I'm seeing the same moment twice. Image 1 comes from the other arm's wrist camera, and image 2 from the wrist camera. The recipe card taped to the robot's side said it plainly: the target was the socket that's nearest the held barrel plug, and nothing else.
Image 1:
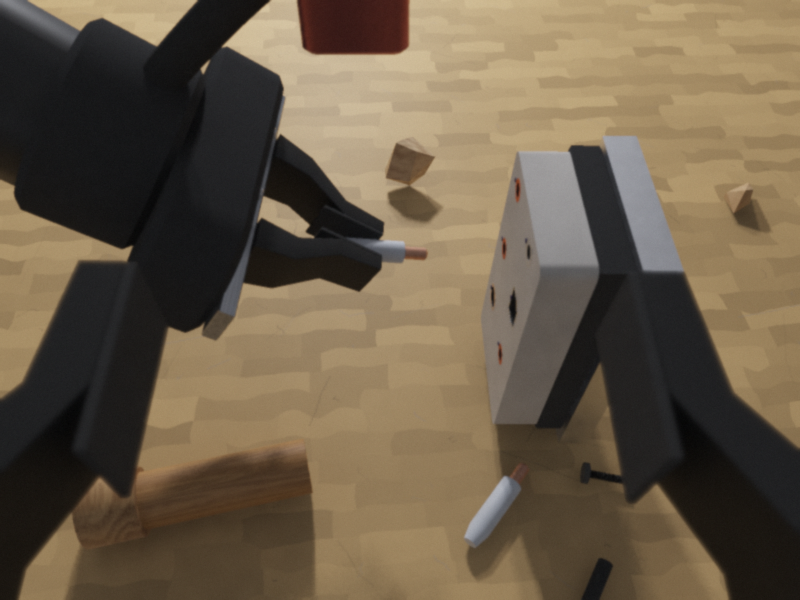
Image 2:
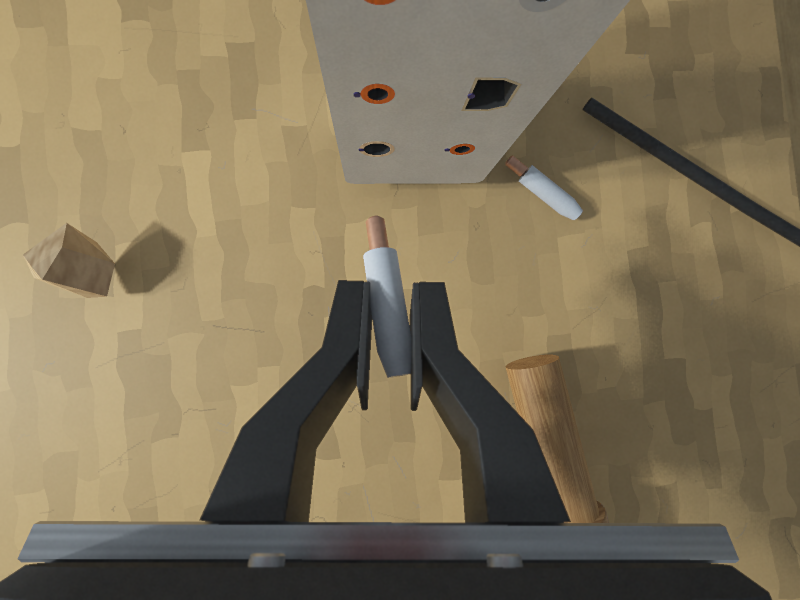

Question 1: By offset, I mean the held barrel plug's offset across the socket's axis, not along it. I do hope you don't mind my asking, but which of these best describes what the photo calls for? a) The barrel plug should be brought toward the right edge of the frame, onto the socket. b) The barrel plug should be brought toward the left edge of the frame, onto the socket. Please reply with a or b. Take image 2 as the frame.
a

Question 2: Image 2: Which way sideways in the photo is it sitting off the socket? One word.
left

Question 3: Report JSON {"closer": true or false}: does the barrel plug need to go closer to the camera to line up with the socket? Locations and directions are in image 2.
{"closer": true}

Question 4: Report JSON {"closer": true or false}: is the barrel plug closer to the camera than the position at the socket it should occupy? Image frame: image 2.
{"closer": false}

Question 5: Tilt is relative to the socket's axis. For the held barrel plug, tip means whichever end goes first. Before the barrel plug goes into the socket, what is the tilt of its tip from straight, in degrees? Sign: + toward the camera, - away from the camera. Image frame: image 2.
-13°

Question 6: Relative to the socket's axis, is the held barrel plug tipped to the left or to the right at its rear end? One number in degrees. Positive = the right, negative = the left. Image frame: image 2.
7

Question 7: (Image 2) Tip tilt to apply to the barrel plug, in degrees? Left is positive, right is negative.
-7°
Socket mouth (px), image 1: [504, 248]
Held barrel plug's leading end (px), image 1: [426, 254]
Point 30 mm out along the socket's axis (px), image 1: [434, 248]
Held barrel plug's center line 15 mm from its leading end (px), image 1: [393, 252]
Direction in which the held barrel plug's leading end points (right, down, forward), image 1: [0.96, 0.04, 0.28]
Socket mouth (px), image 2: [377, 94]
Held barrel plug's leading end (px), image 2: [374, 218]
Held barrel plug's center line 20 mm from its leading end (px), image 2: [384, 284]
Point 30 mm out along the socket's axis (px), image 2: [380, 202]
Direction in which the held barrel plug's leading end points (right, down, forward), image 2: [-0.16, -0.96, 0.24]
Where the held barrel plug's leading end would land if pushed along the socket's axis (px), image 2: [371, 106]
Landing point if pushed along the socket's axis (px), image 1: [501, 254]

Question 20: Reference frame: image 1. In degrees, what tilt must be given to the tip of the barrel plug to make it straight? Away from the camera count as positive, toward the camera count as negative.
-14°

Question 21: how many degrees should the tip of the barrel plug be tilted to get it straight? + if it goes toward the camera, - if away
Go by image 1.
+14°
